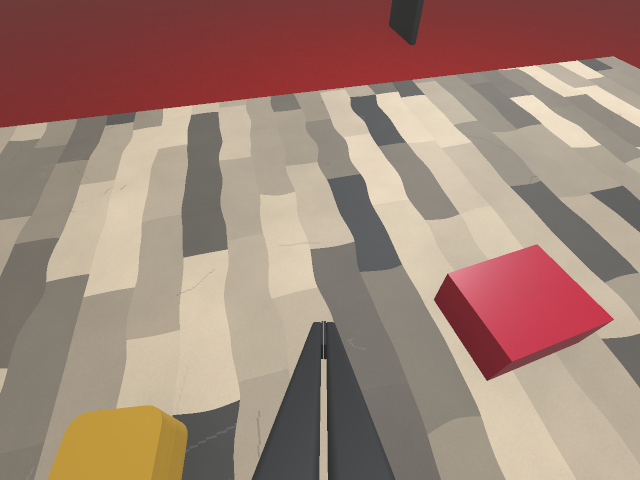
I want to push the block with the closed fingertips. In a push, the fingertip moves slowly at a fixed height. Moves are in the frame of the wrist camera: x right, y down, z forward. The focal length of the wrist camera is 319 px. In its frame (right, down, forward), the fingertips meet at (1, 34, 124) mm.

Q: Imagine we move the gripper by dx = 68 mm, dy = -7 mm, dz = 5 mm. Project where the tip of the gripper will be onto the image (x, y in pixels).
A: (493, 308)

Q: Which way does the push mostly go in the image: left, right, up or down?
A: right

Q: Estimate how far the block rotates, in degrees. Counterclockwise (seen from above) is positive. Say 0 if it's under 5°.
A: 0

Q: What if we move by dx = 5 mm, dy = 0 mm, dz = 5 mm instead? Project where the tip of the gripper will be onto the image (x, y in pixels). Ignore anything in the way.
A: (335, 324)

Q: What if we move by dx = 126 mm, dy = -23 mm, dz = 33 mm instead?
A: (579, 262)

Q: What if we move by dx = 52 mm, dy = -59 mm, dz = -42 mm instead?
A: (527, 141)

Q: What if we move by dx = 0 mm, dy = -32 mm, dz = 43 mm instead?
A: (322, 244)

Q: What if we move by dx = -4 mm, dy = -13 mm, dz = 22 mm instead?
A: (313, 286)
